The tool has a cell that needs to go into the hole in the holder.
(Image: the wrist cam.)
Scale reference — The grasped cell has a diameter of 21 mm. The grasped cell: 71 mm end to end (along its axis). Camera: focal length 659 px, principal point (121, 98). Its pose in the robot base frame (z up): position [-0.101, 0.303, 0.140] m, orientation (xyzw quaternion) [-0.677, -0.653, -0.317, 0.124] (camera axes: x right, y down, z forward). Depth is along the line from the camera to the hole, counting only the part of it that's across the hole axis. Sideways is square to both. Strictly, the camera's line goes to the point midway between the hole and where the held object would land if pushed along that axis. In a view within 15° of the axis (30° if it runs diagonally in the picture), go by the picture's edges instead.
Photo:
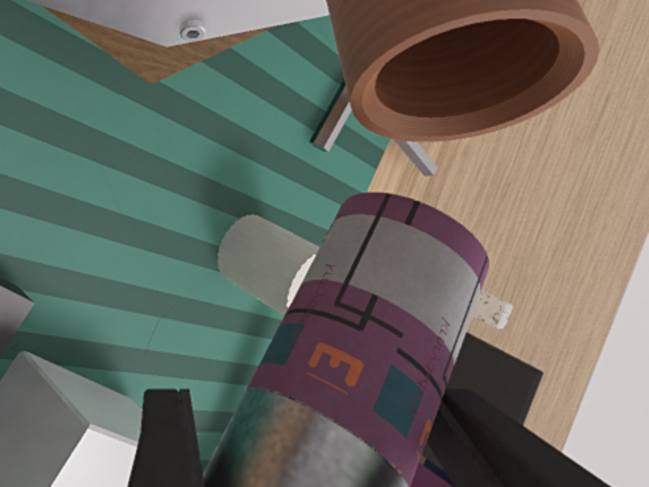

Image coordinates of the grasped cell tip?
(410, 237)

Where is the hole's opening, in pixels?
(467, 85)

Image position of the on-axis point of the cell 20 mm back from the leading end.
(358, 357)

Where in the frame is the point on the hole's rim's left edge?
(379, 107)

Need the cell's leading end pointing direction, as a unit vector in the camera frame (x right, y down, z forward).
[0.55, -0.70, 0.46]

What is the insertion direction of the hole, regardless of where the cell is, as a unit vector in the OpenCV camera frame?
[0.00, -0.83, 0.56]

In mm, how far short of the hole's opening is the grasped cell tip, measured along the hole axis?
11.8 mm

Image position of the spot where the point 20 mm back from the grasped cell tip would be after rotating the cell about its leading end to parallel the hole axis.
(448, 384)

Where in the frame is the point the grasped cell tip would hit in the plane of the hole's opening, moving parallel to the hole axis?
(392, 165)

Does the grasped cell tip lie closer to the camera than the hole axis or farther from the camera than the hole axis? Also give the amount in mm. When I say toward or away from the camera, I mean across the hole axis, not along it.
18.2 mm farther

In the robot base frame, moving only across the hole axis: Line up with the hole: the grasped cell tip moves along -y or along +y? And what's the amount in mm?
7.3 mm -y

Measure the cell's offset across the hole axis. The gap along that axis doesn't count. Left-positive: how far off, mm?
12.4 mm

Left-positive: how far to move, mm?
-12.4 mm

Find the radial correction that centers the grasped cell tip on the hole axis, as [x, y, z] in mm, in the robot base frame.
[-16.7, -7.3, 12.3]

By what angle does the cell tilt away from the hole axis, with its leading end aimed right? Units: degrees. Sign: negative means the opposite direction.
29.3

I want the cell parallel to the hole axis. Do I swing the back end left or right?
right
